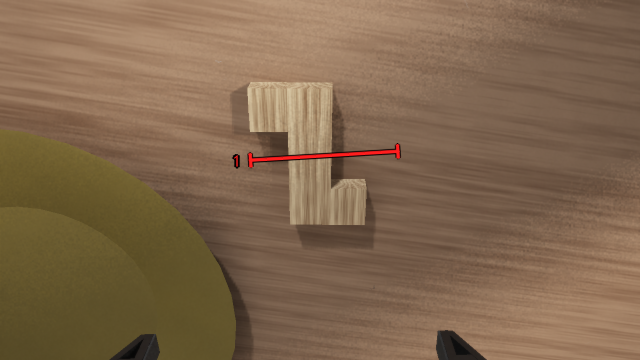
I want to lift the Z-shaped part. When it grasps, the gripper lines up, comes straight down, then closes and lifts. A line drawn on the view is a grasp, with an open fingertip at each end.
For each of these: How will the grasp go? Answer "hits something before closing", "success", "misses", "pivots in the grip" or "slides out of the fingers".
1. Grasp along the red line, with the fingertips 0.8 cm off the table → success
